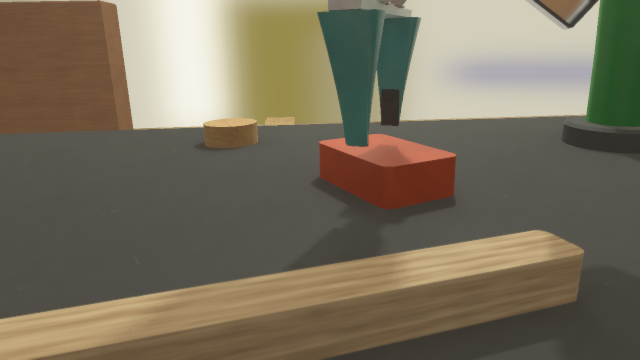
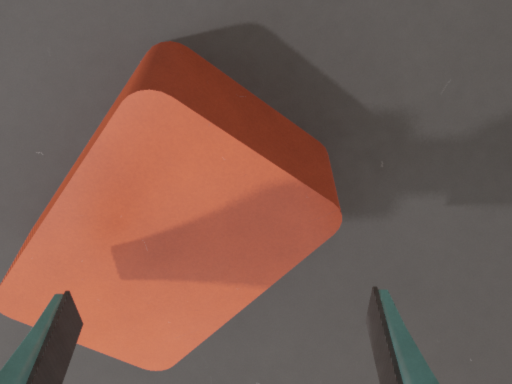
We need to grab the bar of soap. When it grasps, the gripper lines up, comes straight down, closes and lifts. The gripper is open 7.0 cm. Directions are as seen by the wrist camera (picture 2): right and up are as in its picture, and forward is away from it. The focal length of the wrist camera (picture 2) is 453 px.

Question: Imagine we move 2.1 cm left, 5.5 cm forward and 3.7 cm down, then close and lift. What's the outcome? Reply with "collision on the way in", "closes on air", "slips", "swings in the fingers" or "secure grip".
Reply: closes on air

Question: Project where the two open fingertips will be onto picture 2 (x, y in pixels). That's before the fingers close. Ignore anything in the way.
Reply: (79, 371) and (272, 369)

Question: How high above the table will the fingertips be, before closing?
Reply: 1.9 cm

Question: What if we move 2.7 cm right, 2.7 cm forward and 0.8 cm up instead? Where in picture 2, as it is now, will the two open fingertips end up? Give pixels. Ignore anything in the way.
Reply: (202, 257) and (437, 254)
